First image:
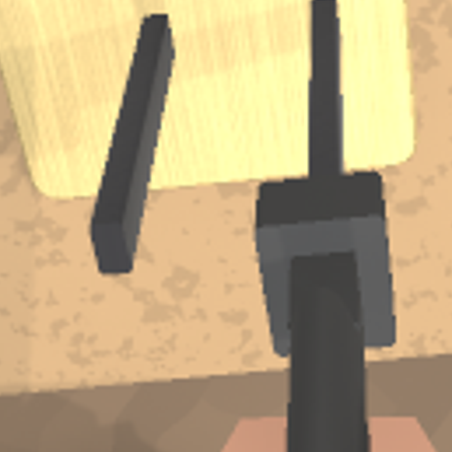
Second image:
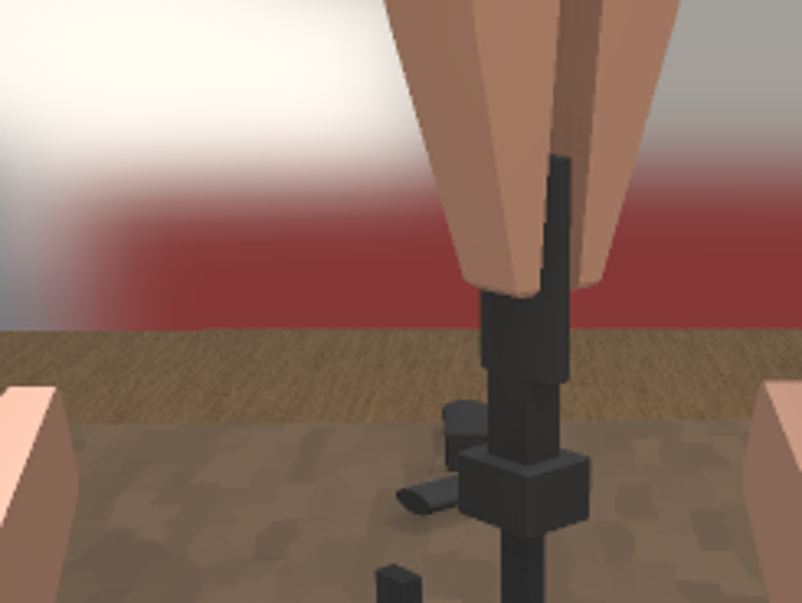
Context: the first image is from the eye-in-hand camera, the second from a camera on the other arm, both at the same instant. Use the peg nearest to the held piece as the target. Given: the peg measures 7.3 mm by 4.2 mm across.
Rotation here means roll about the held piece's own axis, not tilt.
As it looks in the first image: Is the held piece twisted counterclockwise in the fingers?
yes
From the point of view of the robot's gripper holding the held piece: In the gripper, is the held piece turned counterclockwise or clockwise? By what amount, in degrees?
counterclockwise, 6°
